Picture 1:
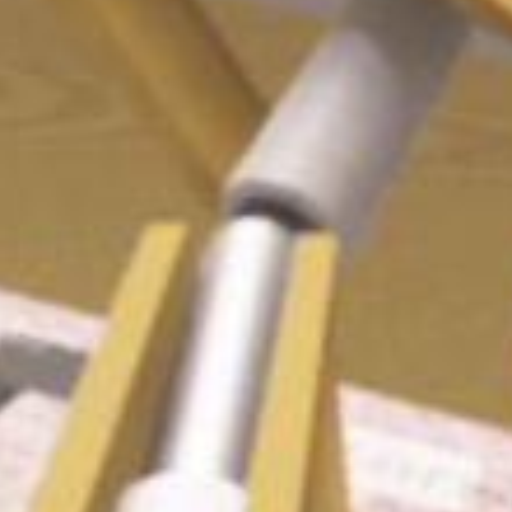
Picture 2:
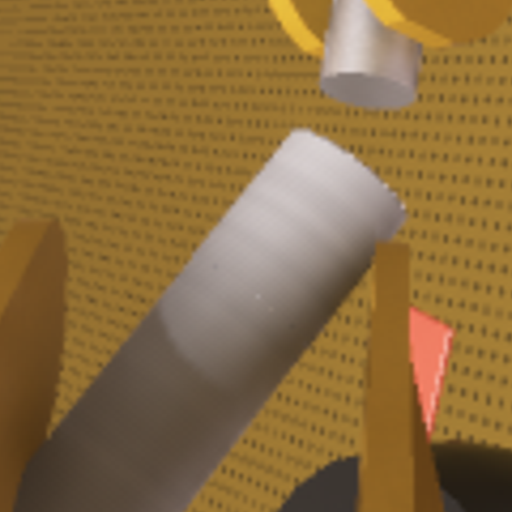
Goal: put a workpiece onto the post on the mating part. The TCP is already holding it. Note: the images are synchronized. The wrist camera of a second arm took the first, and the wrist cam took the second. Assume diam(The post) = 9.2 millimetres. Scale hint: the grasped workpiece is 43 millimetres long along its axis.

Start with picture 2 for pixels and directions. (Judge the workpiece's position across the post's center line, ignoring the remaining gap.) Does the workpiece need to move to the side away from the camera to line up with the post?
No
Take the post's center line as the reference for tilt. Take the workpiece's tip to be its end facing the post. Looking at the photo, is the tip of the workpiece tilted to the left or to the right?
To the right.
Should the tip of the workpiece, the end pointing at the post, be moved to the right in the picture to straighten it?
No
